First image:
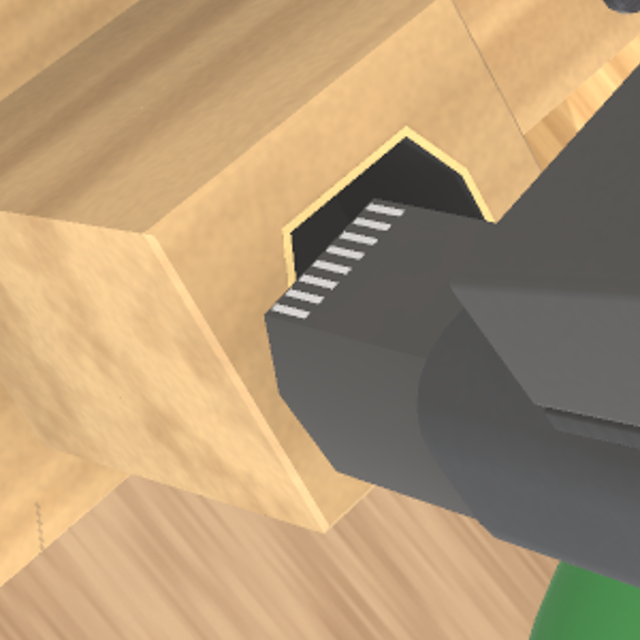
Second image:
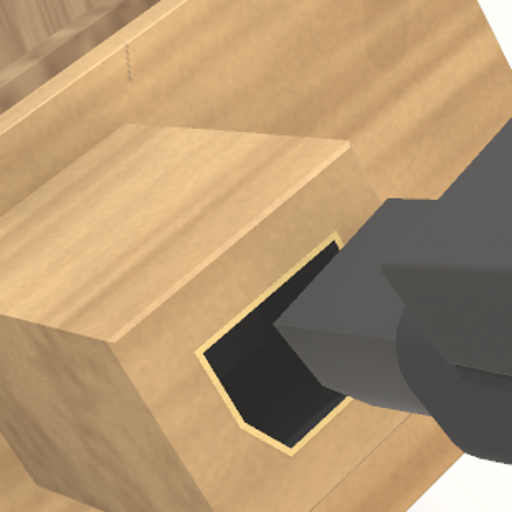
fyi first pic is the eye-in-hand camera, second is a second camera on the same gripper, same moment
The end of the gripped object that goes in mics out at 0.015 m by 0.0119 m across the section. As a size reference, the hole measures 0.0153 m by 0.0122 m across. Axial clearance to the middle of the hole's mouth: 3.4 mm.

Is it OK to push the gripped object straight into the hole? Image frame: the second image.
No. Swing the gripped object's back end 2.3° toward the bottom of the picture and 2.9° away from the viewer, pivoting on its leading end. Twist it 6.9° clockwise, as seen from its back end. Move the gripped object 4 mm toward the bottom of the picture and 3 mm toward the viewer. Then slide it straight in.
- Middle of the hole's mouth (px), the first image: (390, 257)
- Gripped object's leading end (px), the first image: (364, 321)
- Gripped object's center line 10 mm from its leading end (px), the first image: (462, 347)
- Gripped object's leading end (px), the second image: (369, 310)
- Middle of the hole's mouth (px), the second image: (303, 352)
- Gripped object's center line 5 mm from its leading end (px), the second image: (403, 314)
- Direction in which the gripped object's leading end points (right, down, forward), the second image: [-0.63, 0.03, 0.78]
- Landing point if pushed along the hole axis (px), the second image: (346, 306)
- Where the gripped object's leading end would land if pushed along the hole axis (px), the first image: (334, 316)
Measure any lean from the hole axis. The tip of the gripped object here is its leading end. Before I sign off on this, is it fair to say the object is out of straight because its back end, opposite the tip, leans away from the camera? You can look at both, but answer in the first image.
Yes
